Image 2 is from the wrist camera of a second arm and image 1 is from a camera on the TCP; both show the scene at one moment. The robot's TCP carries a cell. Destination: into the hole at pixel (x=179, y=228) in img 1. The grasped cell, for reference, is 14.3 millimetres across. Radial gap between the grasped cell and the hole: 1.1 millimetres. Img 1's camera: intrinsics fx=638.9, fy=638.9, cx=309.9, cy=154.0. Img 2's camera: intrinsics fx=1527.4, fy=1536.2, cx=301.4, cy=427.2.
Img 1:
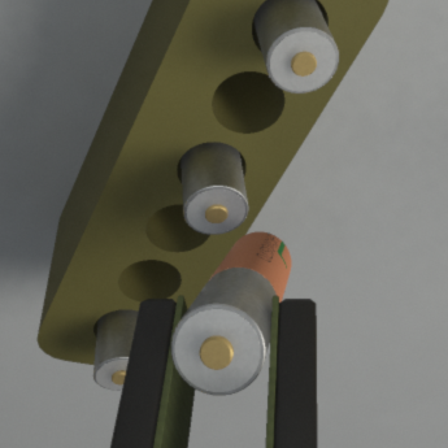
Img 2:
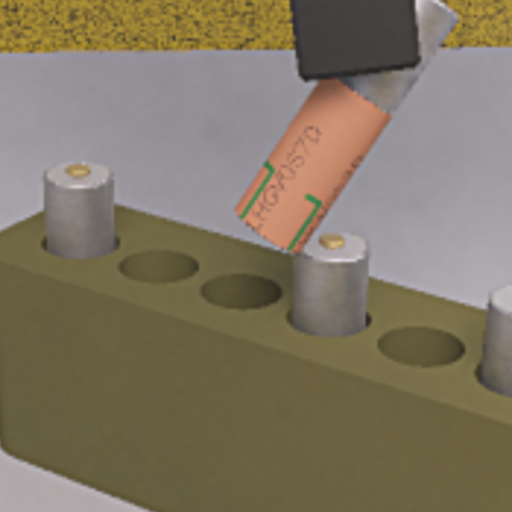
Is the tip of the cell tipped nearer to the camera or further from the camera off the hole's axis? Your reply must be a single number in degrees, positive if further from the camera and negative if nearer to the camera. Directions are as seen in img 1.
+32
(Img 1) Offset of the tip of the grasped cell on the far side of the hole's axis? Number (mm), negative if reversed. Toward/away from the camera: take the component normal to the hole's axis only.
-6.0
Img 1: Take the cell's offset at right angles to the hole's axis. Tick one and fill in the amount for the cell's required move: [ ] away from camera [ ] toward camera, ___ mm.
Away from camera, 6.0 mm
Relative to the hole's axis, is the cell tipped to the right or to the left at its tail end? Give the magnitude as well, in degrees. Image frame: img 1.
Left, 12°
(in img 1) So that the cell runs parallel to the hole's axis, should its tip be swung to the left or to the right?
Left
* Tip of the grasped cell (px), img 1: (260, 262)
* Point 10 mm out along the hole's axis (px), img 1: (180, 257)
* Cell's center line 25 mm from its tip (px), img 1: (243, 297)
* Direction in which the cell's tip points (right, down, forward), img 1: [0.05, -0.10, 0.99]
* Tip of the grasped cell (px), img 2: (266, 232)
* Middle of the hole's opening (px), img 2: (241, 291)
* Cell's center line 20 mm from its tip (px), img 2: (328, 139)
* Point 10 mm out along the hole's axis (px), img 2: (241, 244)
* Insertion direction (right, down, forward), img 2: [-0.03, 0.86, 0.50]
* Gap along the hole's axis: 20.6 mm
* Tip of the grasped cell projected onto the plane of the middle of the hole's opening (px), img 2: (263, 334)
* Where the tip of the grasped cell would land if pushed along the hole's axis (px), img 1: (250, 203)
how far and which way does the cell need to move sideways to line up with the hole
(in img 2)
4.5 mm left
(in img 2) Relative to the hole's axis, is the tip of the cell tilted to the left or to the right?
Left
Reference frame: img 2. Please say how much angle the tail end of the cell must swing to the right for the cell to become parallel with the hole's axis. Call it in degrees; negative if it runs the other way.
-32
